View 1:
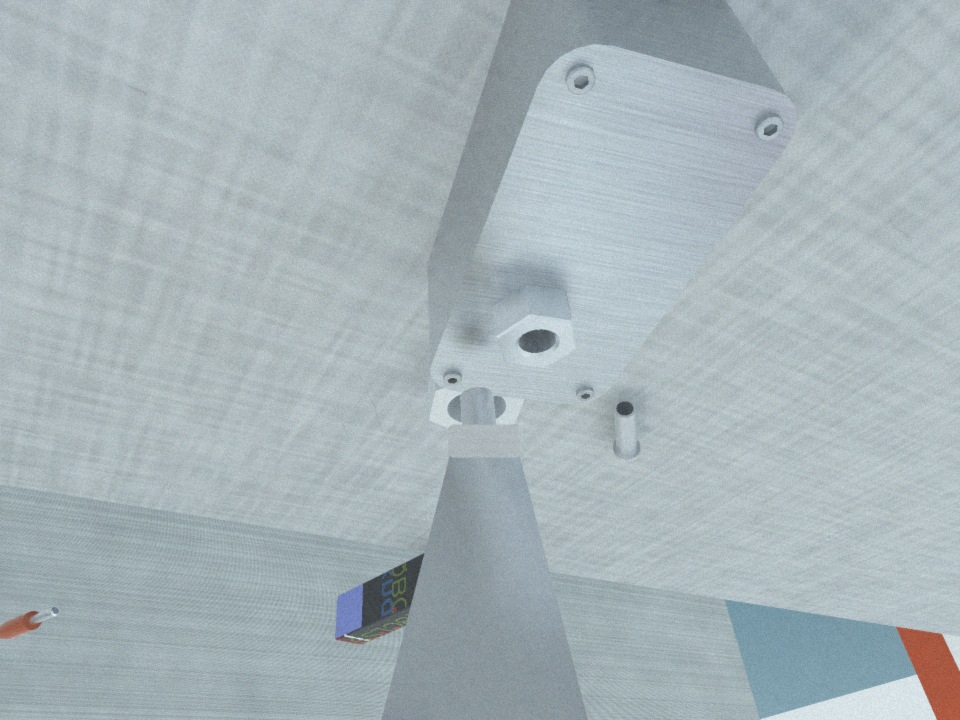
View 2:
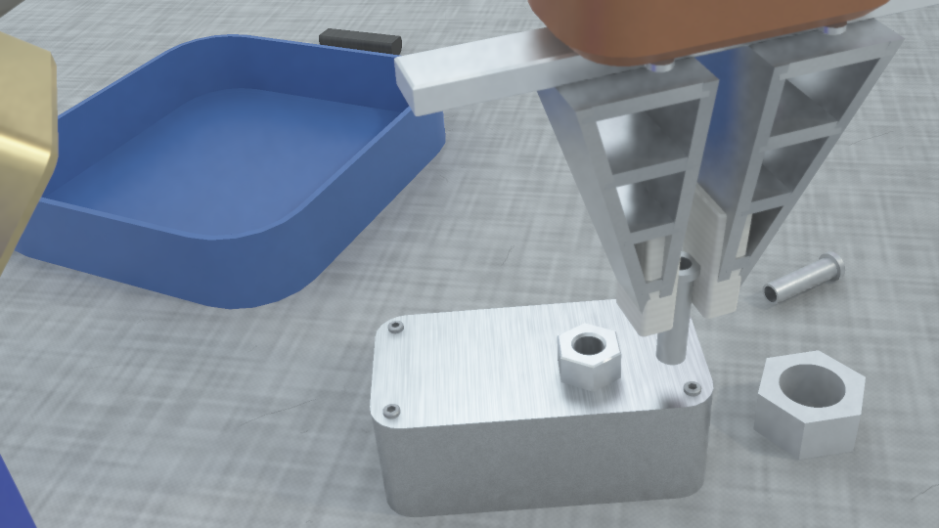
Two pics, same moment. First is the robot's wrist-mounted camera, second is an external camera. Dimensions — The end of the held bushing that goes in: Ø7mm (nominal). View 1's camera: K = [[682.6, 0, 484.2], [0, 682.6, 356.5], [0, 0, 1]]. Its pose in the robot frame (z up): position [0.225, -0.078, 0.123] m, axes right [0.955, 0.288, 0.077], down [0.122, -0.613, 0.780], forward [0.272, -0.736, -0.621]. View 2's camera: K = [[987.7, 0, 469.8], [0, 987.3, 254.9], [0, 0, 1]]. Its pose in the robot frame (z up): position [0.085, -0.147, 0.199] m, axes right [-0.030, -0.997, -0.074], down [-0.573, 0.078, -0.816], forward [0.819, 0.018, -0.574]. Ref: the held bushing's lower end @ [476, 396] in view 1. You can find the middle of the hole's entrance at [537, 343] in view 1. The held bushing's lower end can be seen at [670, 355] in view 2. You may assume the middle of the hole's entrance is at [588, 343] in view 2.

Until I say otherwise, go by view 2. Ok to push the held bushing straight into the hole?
No. Move the held bushing 19.6 mm left and 3.5 mm away from the camera. Then push it straight in.
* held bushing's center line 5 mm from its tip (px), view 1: [478, 416]
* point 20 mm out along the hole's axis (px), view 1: [551, 431]
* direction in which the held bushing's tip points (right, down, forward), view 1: [-0.08, -0.80, 0.59]
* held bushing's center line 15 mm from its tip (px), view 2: [675, 305]
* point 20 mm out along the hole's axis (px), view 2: [588, 278]
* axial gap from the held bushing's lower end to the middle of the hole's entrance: 0.3 mm
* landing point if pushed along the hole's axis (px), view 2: [670, 356]
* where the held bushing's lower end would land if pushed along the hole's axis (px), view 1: [476, 395]

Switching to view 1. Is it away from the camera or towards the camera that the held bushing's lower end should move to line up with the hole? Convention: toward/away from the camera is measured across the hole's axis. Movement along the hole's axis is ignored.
towards
